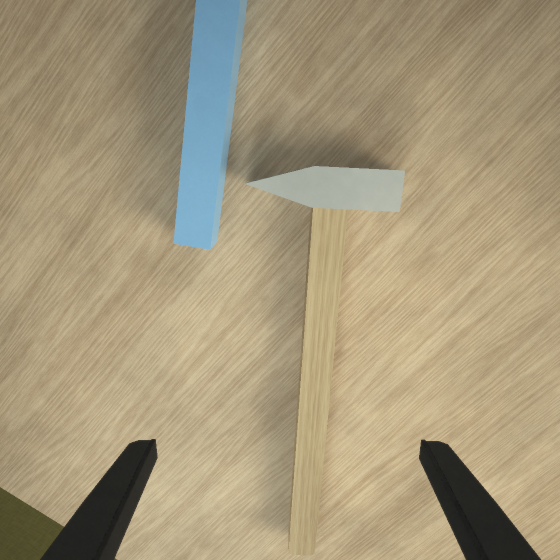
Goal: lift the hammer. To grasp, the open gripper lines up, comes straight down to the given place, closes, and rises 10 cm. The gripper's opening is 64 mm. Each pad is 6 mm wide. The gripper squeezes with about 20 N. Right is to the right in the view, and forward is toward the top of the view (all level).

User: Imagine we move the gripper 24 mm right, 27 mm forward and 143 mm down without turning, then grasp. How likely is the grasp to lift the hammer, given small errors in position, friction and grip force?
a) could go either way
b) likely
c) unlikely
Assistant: b
